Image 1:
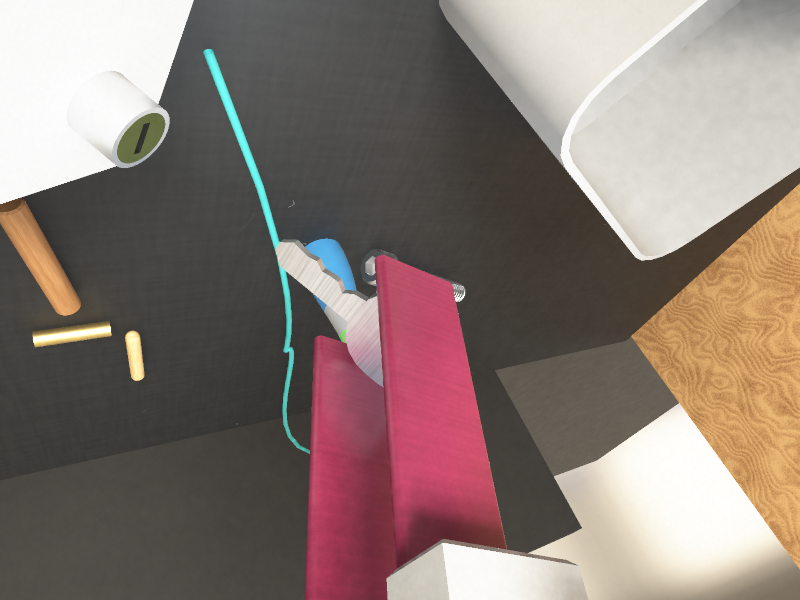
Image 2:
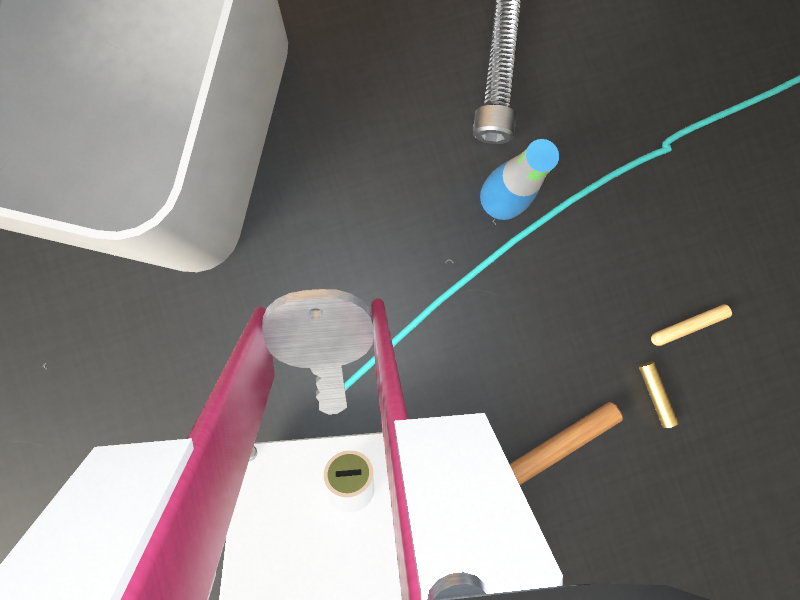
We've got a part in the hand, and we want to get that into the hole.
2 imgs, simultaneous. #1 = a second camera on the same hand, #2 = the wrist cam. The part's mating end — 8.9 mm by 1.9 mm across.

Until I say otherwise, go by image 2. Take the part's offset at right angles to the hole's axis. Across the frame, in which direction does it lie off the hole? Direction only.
left
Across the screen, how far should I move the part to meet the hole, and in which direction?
1.9 mm to the right
